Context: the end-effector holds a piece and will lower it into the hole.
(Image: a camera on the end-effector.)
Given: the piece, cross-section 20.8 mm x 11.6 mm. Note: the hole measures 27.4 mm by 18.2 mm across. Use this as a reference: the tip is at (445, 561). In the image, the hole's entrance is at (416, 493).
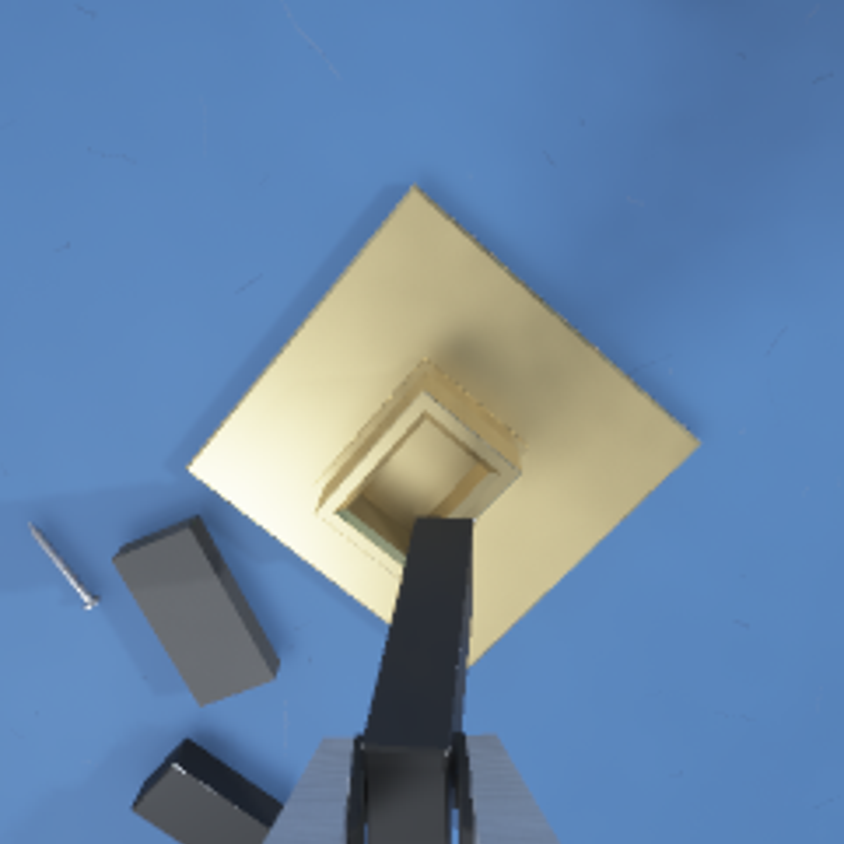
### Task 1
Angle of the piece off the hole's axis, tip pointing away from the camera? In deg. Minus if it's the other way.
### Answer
-4
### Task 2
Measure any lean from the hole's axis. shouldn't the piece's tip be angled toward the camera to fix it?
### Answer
no
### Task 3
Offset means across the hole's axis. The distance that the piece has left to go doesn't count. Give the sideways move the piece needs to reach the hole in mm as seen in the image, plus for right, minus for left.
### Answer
-7 mm
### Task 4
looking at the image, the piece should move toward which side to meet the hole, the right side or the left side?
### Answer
the left side
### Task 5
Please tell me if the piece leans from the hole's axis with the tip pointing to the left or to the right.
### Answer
right
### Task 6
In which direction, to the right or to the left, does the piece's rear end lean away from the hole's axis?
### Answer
left
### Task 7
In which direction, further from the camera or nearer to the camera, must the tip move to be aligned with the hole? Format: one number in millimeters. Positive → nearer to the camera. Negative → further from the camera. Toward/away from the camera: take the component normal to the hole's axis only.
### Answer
9
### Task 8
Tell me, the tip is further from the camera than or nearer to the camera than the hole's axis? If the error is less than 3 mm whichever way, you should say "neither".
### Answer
further
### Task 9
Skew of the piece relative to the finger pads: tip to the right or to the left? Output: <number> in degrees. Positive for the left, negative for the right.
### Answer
-7
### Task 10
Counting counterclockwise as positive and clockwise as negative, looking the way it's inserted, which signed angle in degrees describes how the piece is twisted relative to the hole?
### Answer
41°
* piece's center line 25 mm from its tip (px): (434, 629)
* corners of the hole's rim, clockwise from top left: (425, 421), (490, 475), (407, 561), (344, 511)
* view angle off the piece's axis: 30°
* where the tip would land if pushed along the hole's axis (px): (445, 534)
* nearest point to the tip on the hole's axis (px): (413, 518)
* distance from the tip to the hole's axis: 11 mm
